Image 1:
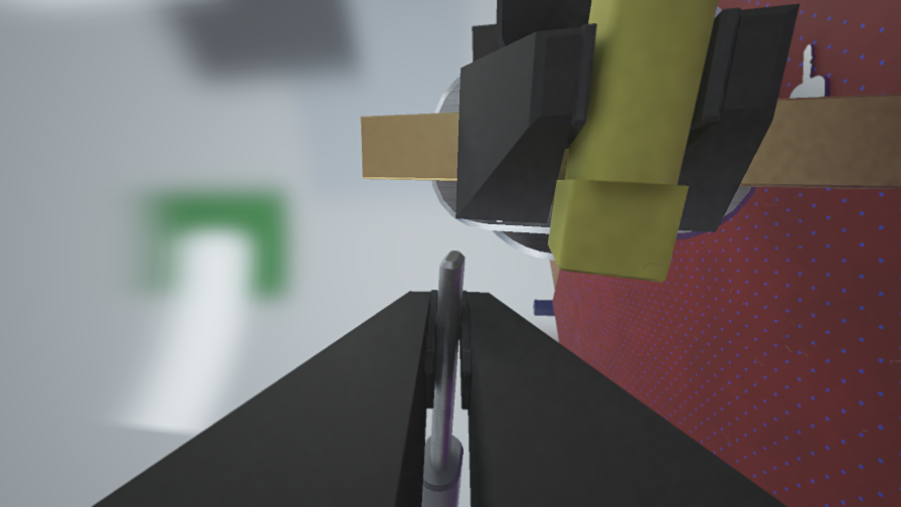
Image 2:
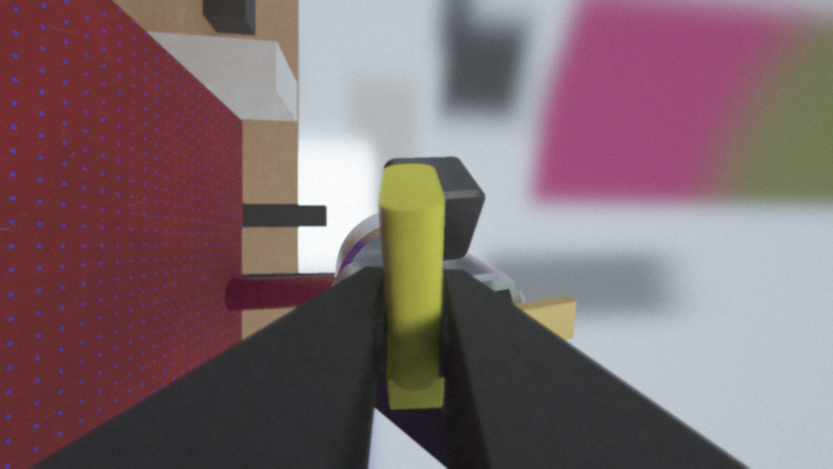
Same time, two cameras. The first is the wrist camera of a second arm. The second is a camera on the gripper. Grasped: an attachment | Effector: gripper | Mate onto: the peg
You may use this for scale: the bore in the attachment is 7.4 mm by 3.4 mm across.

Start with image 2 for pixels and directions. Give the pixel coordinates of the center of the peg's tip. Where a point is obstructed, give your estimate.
[508, 404]

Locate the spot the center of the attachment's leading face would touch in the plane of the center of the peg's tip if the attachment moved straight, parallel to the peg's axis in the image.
[414, 384]

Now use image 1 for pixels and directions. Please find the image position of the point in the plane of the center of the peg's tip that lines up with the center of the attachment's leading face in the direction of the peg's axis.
[590, 285]

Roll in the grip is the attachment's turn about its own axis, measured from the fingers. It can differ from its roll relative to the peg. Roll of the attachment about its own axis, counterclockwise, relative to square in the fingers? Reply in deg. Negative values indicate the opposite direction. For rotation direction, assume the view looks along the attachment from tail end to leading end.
4

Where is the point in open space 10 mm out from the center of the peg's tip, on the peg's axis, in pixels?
[457, 187]

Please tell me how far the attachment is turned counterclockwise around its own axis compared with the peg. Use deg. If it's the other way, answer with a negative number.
-2

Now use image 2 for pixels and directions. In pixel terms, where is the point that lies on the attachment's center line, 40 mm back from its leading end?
[410, 191]

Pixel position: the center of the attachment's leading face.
[414, 374]

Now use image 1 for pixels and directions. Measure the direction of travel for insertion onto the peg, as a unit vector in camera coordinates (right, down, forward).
[-0.05, 0.95, 0.31]

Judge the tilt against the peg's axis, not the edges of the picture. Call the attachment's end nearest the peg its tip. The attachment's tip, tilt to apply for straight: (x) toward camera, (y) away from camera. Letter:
y

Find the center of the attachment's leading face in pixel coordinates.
[595, 260]

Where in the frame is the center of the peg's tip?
[453, 255]

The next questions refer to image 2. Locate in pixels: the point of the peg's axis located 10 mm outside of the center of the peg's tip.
[515, 368]

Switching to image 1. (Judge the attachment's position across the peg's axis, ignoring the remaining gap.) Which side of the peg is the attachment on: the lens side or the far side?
the lens side

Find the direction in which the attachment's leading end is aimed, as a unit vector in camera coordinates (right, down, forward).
[-0.06, 0.97, 0.24]

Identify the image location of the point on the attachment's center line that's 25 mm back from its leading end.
[639, 18]

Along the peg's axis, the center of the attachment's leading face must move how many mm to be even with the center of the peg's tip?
3.1 mm

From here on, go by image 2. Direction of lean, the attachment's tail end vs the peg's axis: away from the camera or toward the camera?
toward
